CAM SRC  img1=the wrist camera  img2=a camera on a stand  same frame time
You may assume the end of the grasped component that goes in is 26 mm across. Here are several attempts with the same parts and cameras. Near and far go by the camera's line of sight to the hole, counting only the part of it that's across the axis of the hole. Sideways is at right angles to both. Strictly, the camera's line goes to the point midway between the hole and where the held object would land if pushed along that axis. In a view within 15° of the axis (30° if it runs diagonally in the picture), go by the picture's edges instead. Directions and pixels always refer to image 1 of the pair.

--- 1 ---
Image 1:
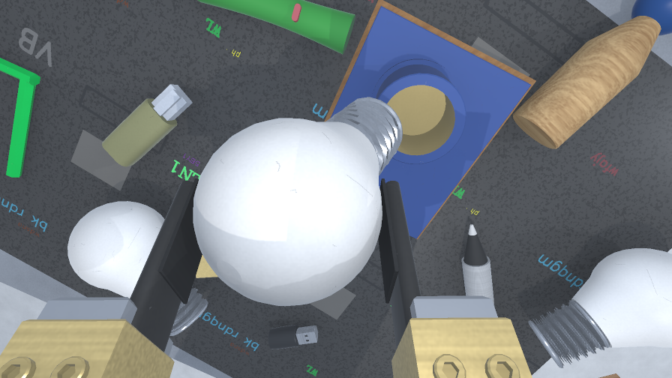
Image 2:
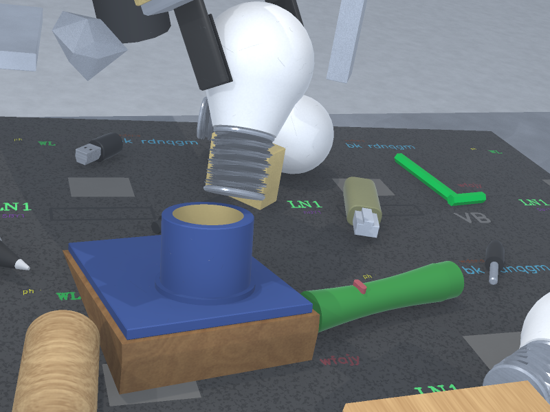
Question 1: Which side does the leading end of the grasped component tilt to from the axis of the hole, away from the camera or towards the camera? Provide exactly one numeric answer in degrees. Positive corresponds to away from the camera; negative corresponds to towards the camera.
-6

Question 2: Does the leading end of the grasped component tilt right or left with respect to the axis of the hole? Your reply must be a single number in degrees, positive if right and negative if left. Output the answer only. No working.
+19

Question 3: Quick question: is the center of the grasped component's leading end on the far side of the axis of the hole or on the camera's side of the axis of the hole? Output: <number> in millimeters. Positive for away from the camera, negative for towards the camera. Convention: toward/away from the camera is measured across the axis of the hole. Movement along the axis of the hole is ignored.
+1
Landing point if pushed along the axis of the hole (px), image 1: [372, 126]

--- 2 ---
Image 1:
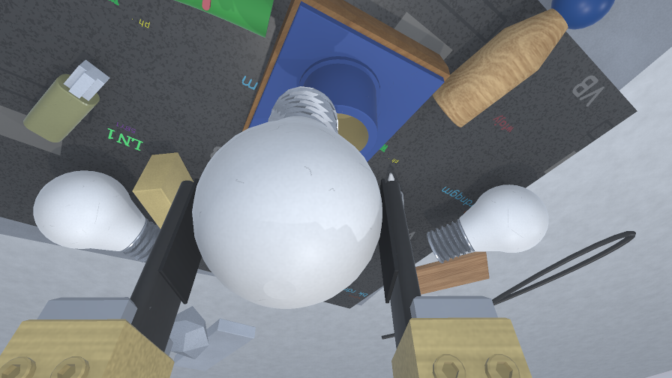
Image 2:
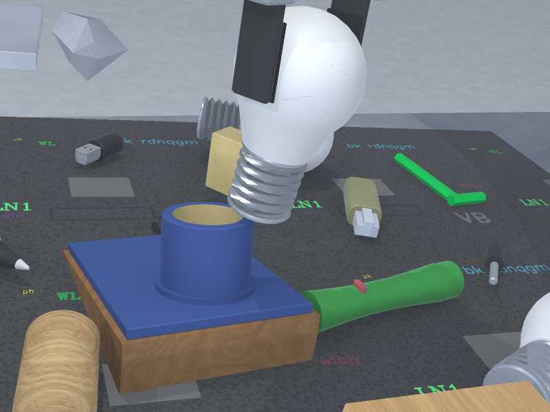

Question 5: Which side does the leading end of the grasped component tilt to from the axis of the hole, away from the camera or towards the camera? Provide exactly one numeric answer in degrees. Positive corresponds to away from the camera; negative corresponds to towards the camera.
+18

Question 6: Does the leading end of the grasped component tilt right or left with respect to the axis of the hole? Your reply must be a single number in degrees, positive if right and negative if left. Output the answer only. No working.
-1

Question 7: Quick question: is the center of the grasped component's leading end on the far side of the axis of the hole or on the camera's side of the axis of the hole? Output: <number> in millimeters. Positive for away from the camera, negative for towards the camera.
-13
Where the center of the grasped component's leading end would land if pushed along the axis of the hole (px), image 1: [305, 110]

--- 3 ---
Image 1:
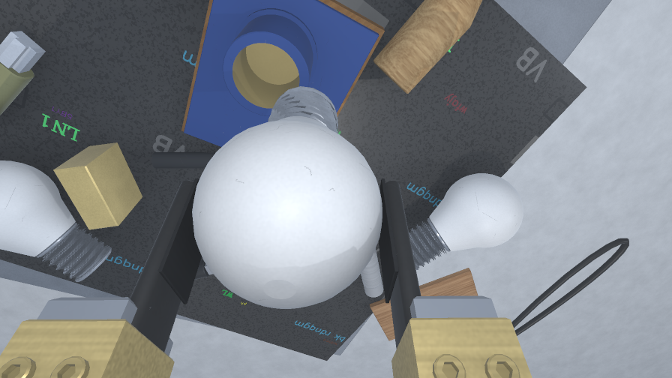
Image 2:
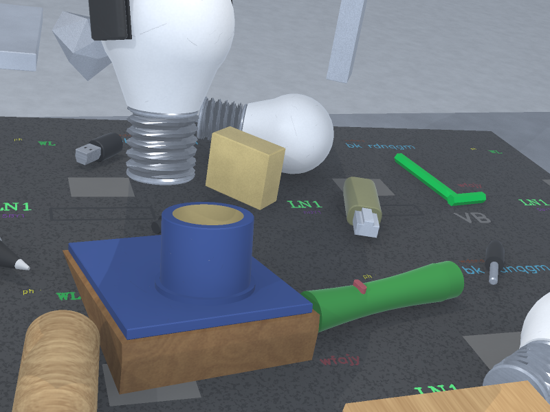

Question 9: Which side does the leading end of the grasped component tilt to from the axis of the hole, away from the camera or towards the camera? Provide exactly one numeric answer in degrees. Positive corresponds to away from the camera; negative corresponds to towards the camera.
+2

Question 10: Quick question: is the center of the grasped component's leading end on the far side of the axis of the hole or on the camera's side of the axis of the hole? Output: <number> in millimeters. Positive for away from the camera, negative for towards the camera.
+3
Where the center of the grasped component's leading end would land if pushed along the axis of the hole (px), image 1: [307, 99]

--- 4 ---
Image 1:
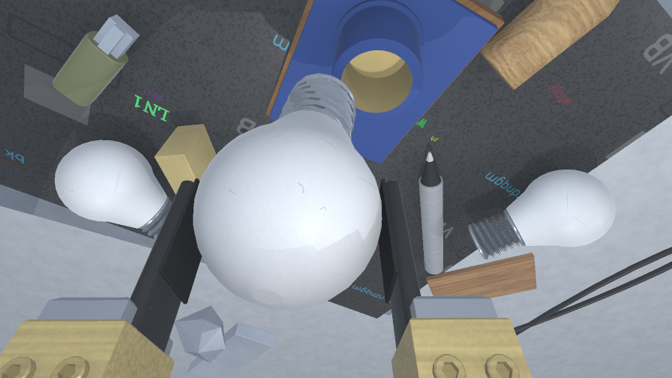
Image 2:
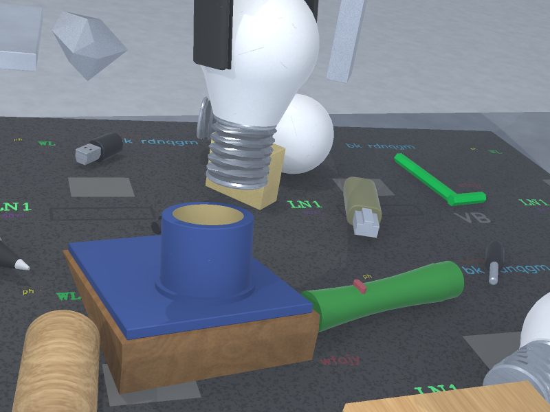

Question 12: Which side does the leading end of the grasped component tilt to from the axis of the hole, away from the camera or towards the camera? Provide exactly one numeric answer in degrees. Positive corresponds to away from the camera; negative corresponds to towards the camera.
+6

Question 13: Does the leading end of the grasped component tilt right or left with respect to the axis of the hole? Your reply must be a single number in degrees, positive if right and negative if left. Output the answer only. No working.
+2

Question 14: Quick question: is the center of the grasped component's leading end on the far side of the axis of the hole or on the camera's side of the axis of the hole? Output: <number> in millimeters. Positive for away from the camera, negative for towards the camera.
+5
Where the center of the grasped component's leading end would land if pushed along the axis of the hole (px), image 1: [326, 89]
